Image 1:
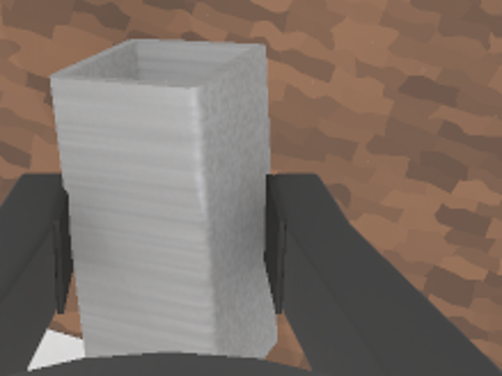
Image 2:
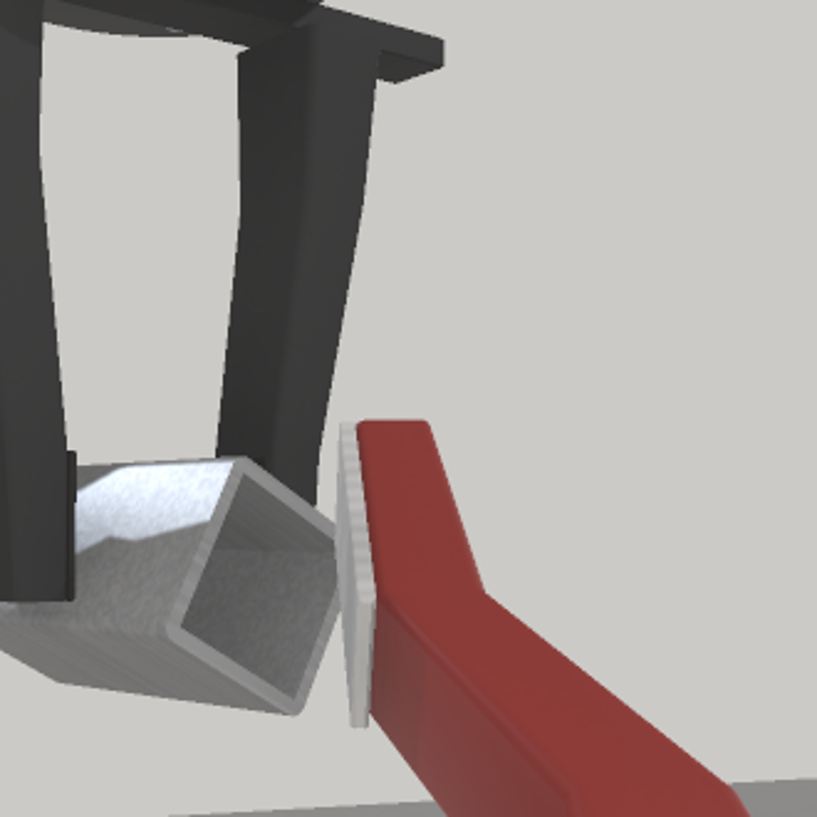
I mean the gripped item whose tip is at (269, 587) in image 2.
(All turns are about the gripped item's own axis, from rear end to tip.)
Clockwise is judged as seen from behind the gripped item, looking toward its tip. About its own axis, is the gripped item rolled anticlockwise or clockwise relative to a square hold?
Anticlockwise
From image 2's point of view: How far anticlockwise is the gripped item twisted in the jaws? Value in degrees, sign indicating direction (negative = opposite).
-28
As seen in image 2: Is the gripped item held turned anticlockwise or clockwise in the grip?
Clockwise
